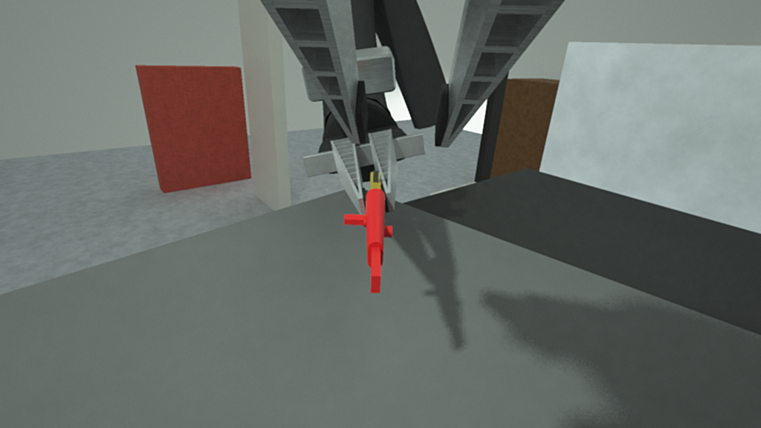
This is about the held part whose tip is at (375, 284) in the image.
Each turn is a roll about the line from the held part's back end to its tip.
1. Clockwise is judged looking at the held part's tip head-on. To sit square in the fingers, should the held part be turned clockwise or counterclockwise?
Counterclockwise

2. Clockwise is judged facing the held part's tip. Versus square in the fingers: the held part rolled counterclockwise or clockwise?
Clockwise

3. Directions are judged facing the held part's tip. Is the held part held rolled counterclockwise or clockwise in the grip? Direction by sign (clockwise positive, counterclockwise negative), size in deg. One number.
13

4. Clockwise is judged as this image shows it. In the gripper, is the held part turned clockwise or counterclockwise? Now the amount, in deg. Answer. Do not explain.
13° clockwise
